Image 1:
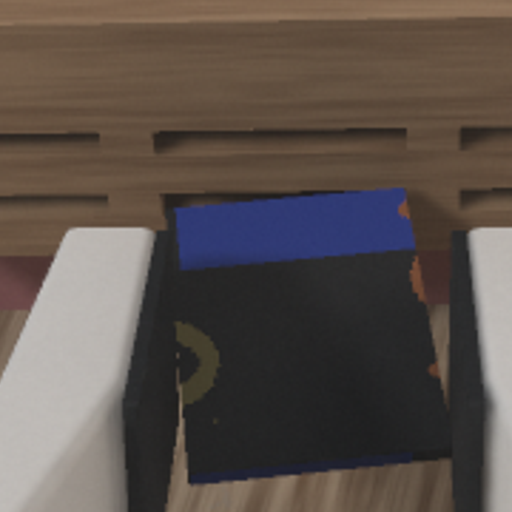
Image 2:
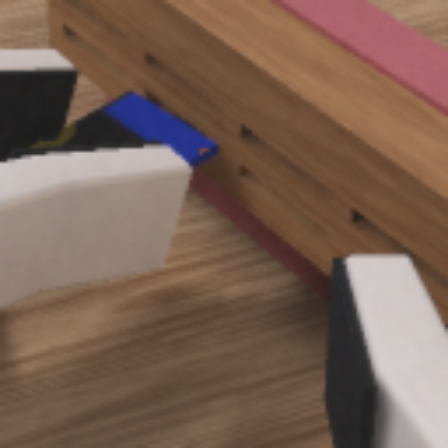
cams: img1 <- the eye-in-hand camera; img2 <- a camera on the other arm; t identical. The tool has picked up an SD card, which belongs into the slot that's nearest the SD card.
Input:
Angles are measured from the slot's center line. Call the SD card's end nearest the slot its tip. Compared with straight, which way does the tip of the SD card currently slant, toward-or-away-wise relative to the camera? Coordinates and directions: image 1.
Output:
Toward the camera
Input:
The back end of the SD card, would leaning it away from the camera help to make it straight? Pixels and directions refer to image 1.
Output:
No
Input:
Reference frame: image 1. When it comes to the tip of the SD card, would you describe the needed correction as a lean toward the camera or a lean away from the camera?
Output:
Away
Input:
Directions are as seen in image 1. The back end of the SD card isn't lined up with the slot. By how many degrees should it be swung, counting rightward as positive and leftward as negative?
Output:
-7°
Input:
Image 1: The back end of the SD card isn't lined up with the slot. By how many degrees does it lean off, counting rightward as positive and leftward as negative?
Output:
+7°
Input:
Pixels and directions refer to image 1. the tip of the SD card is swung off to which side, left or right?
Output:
left
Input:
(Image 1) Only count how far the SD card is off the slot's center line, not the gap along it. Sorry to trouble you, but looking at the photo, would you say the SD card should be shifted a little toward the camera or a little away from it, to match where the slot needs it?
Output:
away
